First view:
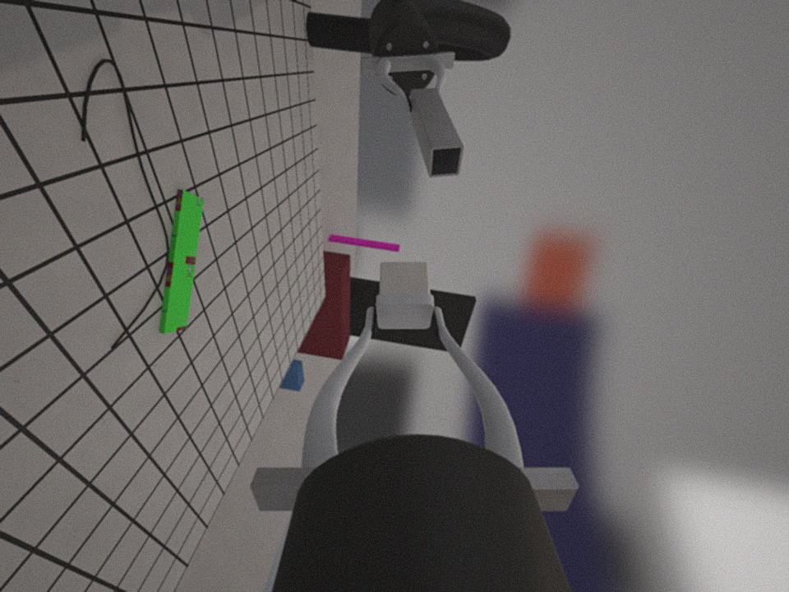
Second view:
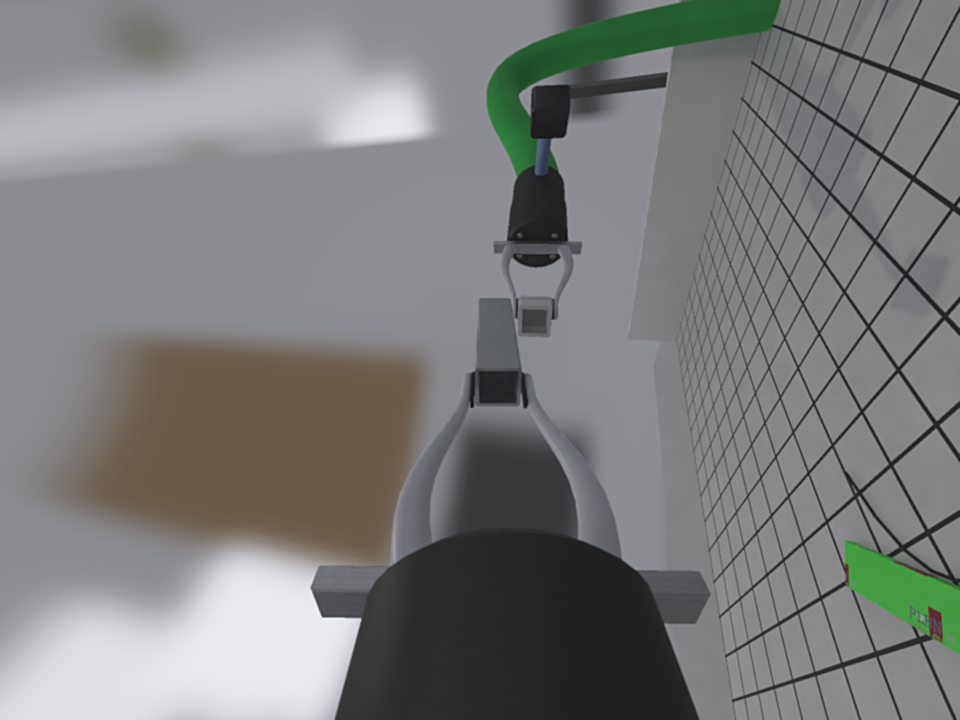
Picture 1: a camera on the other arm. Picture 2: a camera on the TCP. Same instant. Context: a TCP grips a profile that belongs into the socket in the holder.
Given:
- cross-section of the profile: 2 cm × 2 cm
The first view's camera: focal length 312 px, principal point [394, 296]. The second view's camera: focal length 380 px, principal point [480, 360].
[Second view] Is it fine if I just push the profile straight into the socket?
No. Swing the profile's back end 7° left and 5° towards the camera, pivoting on its leading end. Move the profile 28.8 mm right and 23.0 mm away from the camera. Then push it straight in.
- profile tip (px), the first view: [445, 161]
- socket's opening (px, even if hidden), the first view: [403, 275]
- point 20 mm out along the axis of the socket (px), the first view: [403, 248]
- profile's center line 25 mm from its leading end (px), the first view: [437, 141]
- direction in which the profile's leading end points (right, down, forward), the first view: [0.11, 0.80, -0.59]
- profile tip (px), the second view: [494, 313]
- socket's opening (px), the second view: [534, 321]
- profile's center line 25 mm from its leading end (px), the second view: [495, 330]
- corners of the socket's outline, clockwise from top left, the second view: [522, 309], [548, 309], [546, 334], [521, 333]
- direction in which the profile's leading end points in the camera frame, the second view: [0.02, -0.49, 0.87]
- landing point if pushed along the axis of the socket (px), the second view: [502, 289]
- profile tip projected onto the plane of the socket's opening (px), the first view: [456, 247]
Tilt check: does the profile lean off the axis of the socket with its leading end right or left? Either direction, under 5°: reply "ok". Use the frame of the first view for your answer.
right
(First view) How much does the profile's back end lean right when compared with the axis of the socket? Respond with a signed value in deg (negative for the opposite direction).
-7
